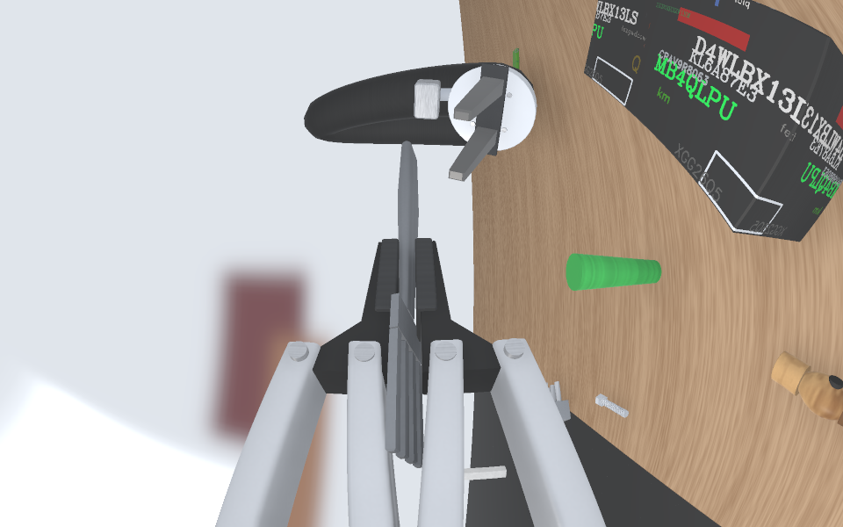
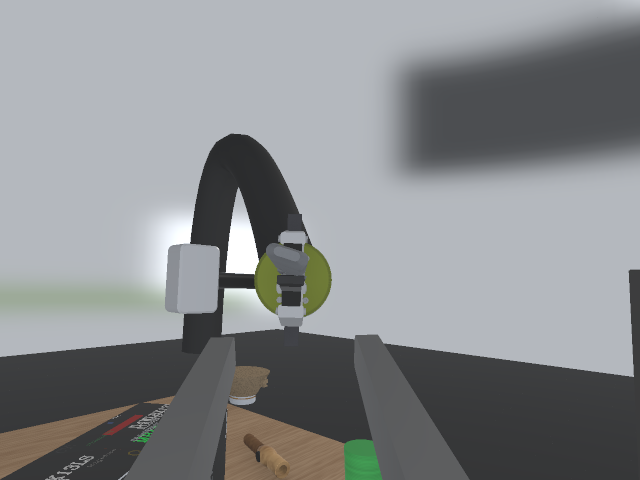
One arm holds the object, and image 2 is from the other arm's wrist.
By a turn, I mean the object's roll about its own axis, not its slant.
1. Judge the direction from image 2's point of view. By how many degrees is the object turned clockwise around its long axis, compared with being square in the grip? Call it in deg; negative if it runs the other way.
16

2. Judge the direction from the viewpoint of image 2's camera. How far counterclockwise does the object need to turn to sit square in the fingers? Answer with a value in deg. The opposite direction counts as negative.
16

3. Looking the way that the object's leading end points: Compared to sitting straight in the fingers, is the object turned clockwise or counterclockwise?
counterclockwise

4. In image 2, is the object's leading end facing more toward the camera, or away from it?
toward

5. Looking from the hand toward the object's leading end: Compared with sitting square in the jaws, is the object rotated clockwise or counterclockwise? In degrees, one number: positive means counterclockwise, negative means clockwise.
16
